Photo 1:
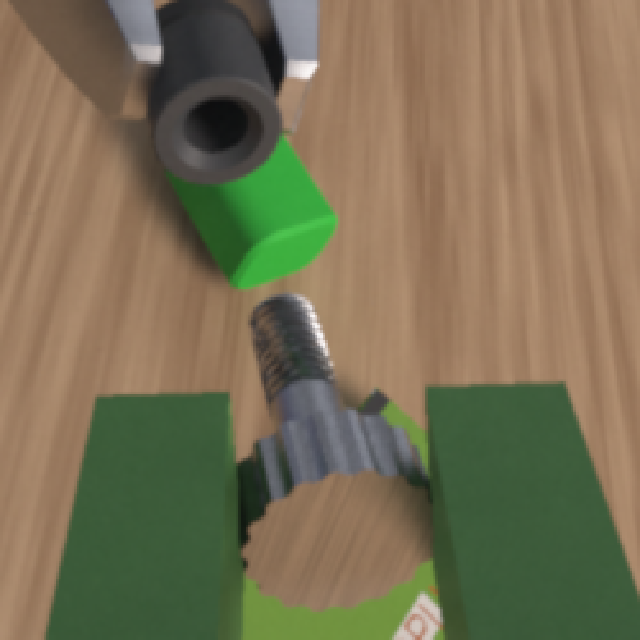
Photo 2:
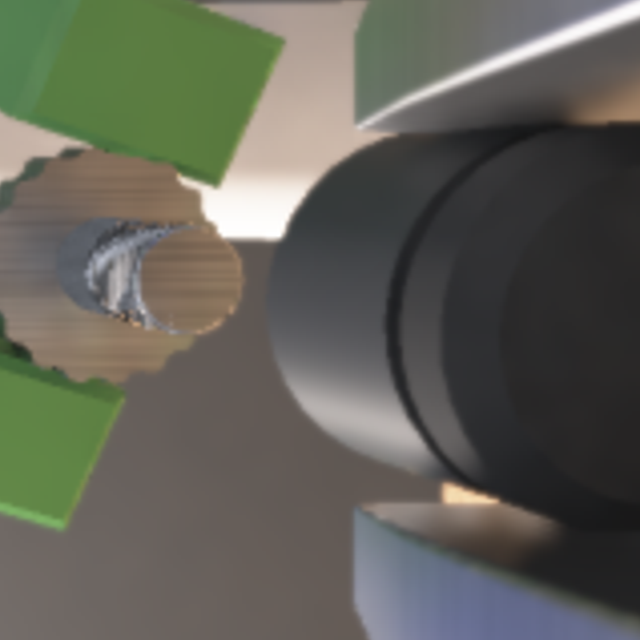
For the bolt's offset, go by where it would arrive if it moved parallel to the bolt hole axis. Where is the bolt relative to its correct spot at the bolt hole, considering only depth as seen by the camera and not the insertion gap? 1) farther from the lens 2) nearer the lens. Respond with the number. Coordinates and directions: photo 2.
2

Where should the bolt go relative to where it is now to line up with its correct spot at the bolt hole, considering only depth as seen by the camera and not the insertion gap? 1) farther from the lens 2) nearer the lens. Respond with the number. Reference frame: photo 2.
1

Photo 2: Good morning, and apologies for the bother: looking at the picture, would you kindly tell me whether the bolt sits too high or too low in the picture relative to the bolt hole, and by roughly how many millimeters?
Too low, by 1 mm

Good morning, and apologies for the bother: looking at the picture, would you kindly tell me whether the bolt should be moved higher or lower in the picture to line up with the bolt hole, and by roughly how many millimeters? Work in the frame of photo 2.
Higher, by 1 mm
